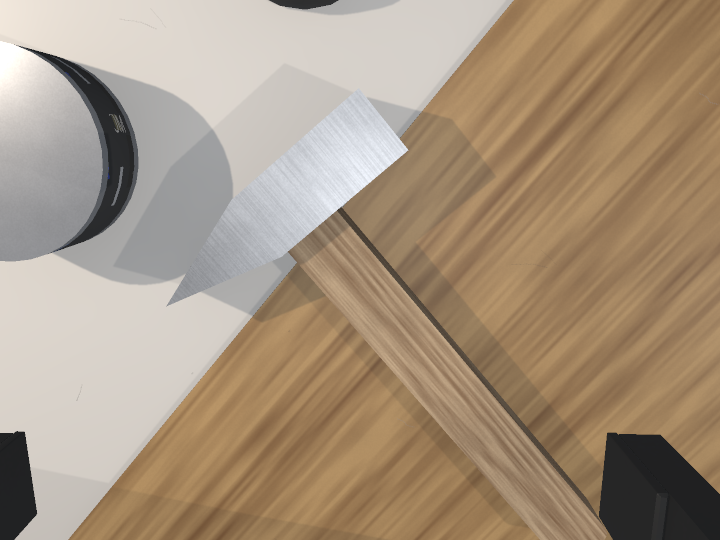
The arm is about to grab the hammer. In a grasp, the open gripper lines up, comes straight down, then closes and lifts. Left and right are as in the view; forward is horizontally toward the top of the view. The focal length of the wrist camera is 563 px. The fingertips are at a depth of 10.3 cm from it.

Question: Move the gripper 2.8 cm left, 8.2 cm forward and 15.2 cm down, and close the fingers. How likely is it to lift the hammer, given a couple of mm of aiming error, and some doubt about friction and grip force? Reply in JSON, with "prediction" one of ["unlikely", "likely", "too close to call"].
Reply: {"prediction": "unlikely"}

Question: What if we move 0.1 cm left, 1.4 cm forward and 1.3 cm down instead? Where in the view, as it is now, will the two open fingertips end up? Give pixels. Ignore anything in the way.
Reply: (57, 370) and (577, 370)

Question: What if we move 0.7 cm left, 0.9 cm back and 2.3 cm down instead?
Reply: (67, 448) and (525, 449)
